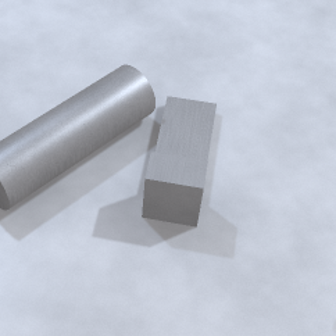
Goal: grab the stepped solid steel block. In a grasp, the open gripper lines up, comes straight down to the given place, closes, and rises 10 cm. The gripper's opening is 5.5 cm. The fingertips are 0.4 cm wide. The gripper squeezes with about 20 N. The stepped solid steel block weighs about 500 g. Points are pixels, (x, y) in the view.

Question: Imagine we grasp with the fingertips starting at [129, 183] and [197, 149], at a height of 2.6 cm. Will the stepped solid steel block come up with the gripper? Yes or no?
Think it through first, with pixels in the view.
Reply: Way in: clear.
The fingers overlap it by 1.5 cm from their tips.
They meet a corner or a slope.
That's too steep for friction to hold.
Answer: No
